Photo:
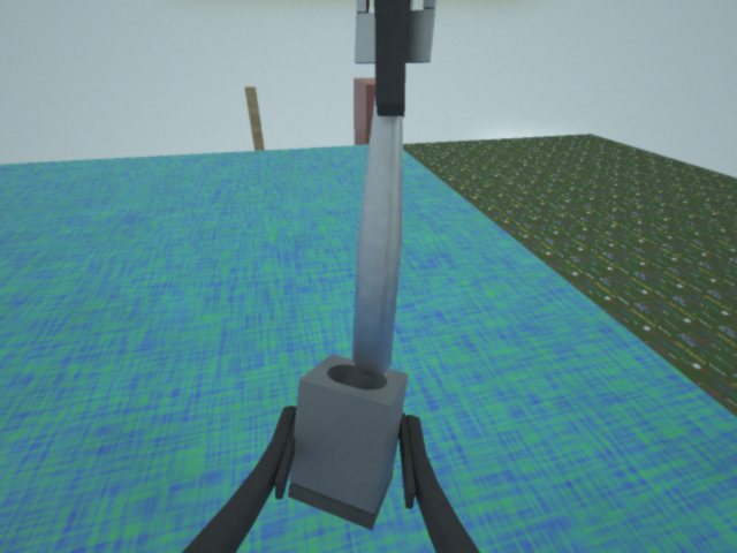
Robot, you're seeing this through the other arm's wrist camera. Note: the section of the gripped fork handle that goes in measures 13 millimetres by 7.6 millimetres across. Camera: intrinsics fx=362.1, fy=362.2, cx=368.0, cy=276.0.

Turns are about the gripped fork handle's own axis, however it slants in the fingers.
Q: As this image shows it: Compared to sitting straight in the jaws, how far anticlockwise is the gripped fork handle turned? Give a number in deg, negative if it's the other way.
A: -16
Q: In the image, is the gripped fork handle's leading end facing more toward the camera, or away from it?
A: Away
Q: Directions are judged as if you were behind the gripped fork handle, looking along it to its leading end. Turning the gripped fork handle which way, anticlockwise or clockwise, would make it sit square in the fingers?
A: Anticlockwise
